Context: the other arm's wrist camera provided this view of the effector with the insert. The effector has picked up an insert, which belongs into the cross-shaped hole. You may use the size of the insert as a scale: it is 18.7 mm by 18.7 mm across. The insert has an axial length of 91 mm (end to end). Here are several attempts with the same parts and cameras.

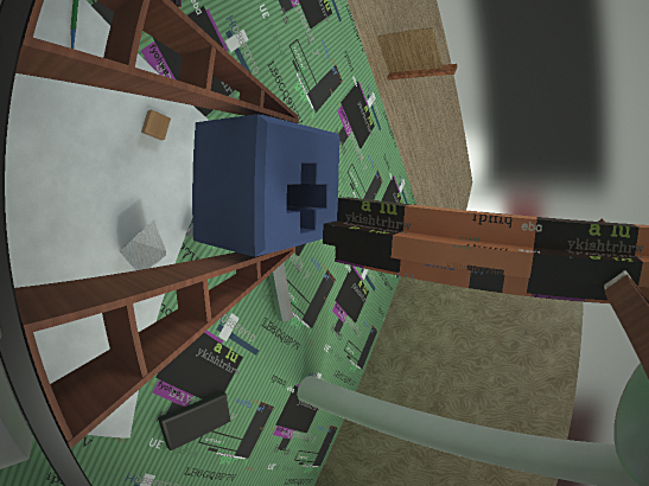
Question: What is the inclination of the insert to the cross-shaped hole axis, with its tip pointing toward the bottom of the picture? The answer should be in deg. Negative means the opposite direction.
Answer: -3

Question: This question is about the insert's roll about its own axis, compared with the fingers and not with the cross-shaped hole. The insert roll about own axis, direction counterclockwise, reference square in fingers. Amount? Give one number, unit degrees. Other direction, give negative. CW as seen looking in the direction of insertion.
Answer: -21

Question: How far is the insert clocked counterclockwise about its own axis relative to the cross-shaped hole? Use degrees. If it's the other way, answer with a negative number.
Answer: 0

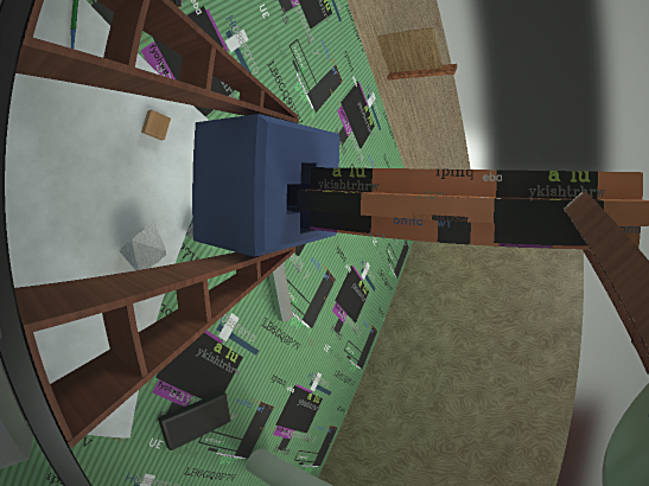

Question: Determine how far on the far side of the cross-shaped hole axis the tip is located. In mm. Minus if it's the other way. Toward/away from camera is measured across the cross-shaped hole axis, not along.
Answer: 0.0

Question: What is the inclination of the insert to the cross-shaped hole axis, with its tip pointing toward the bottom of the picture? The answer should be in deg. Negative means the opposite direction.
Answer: 0

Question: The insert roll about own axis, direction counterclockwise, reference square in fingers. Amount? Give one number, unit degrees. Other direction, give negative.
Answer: 0

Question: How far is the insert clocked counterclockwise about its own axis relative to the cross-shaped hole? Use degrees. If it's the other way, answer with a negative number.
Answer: 0
